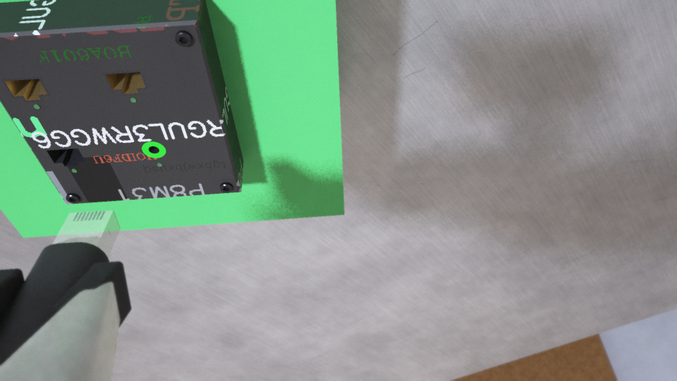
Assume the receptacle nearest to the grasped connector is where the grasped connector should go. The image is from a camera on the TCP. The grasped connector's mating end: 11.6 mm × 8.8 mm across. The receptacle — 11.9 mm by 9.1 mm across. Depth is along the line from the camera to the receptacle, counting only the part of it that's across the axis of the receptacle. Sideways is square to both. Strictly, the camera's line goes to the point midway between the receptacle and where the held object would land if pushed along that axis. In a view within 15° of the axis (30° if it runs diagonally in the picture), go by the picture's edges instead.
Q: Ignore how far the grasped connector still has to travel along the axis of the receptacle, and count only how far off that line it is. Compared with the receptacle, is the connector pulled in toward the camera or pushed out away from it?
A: Pulled in
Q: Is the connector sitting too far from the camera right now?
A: No
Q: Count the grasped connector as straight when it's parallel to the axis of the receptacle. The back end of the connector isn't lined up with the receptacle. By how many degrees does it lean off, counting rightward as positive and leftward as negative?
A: -7.1°
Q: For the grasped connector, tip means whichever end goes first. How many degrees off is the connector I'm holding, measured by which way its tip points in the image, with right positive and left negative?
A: 7.1°
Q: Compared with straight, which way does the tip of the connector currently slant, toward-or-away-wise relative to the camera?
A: Away from the camera
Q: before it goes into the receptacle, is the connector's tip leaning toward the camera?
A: no
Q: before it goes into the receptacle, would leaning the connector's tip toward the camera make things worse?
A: no
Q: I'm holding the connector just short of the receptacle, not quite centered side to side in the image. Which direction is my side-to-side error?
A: Rightward.
